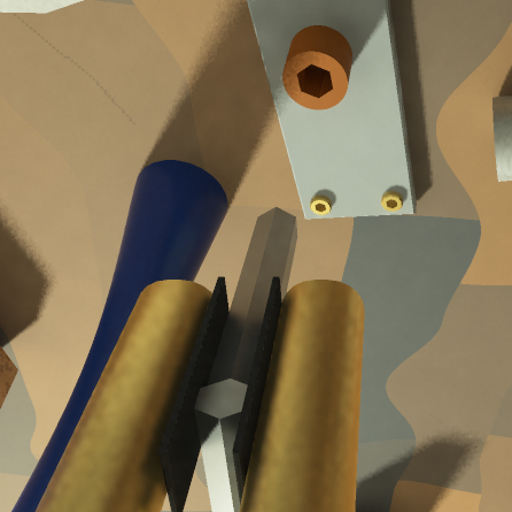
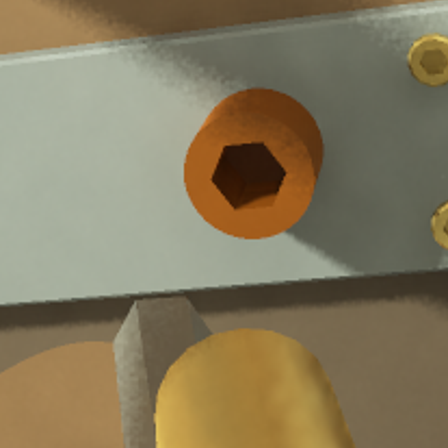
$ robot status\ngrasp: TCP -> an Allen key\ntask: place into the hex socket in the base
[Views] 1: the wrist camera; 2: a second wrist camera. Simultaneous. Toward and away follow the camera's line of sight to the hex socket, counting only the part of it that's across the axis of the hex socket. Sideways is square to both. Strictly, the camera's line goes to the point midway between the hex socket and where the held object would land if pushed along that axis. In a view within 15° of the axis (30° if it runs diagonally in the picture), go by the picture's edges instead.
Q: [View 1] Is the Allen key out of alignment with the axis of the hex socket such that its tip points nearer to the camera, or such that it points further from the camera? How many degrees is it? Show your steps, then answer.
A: If it were straight, the Allen key would be seen about 43° from end-on
It's seen about 27° from end-on
Its tail end leans 43 - 27 = 16° nearer to the camera, so its tip points further from the camera
So: 16° further
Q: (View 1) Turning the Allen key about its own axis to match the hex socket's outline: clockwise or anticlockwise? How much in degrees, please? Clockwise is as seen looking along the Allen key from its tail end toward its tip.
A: 7° anticlockwise
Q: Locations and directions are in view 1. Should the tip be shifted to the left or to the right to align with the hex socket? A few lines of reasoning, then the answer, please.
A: Tip at (278, 225), hex socket at (315, 81)
Gap along the axis ≈ 44.9 mm
Pushed straight in, it lands at (311, 83)
Its miss has a component of 3.3 px to the left
Scale that way ≈ 4.78 px/mm
Offset = 3.3 / 4.78 = 0.7 mm
So: right
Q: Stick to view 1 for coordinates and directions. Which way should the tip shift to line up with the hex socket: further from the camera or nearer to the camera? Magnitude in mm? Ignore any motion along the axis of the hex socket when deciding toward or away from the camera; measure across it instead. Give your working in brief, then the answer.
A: View 1: tip at (278, 225), hex socket at (315, 81)
View 2: tip at (162, 335), hex socket at (248, 176)
Let g be the gap along the axis, d the offset away from view 1's camera, and s the offset to the right in view 1
s ≈ -0.7 mm
In view 1 it looks 25.4 mm out along the axis: 0.55 g + 0.83 d = 25.4
In view 2 it looks -0.9 mm across the axis (right is positive): -0.99 d + 0.17 s = -0.9
Solving: g = 45.0 mm, d = 0.8 mm
So: 0.8 mm nearer
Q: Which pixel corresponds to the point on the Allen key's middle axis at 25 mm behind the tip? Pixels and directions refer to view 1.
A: (259, 299)
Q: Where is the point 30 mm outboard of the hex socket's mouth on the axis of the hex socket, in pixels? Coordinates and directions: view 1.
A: (294, 170)
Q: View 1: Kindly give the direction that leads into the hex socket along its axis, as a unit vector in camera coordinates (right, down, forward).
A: [0.07, -0.77, 0.64]
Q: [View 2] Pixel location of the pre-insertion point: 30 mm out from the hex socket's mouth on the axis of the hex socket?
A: (201, 278)
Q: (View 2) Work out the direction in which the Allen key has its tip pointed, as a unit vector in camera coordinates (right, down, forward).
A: [-0.04, -0.24, 0.97]
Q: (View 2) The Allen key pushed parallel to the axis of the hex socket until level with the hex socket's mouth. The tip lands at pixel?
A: (243, 168)
